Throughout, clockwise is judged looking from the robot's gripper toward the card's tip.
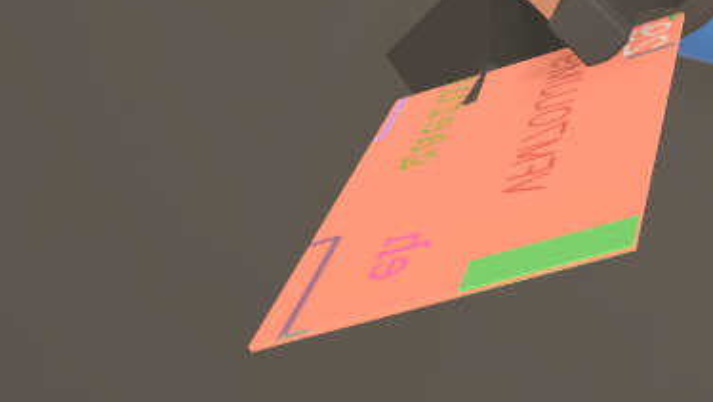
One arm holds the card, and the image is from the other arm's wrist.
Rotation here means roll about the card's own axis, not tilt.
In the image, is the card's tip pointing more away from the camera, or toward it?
Toward
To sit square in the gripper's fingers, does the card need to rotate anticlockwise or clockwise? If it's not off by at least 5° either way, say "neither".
Clockwise
